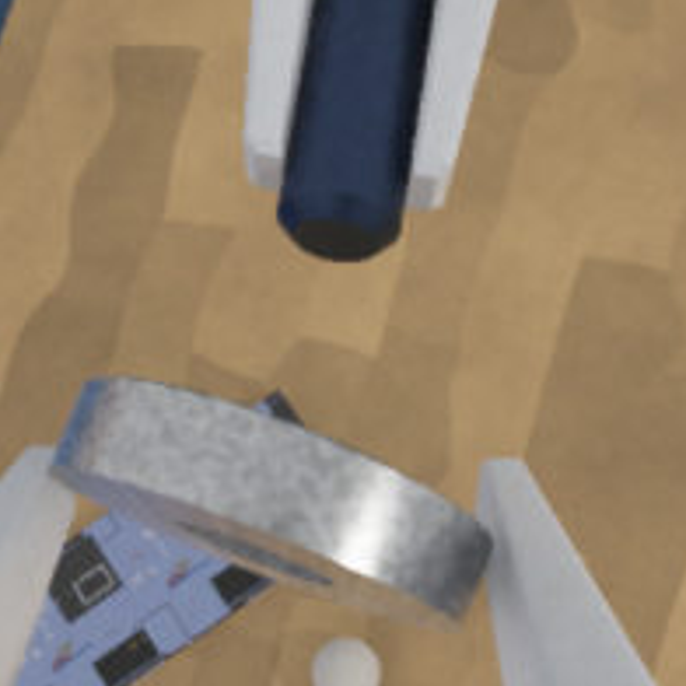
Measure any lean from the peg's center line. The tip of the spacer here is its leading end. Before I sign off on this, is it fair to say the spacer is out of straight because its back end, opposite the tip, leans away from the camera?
Yes
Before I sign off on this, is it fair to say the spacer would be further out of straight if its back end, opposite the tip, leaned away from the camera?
Yes
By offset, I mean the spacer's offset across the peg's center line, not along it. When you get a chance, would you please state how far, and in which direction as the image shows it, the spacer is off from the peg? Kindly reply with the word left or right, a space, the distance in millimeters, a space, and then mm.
left 1 mm
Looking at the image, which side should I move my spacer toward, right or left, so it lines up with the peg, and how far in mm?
Right, 1 mm
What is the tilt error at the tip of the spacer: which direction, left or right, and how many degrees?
Right, 11.9°
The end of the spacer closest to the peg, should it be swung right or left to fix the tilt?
It should be swung left.
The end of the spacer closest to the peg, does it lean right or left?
It leans right.
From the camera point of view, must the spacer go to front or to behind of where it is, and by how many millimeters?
To behind, 2 mm
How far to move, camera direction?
2 mm away from the camera.
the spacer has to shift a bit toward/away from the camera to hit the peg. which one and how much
away, 2 mm
